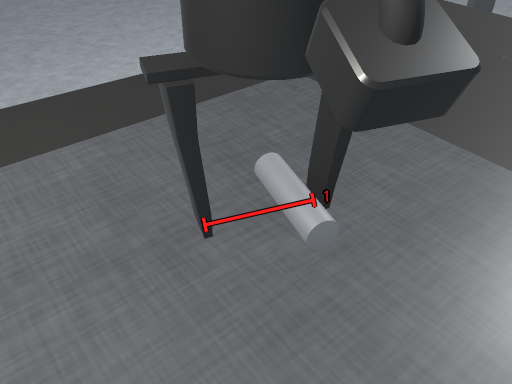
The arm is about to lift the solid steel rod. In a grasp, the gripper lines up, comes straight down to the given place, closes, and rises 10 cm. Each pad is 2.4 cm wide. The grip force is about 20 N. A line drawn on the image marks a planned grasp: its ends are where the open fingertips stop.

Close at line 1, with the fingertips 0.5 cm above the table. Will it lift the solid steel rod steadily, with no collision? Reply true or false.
true

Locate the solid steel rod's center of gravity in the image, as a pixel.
(293, 197)
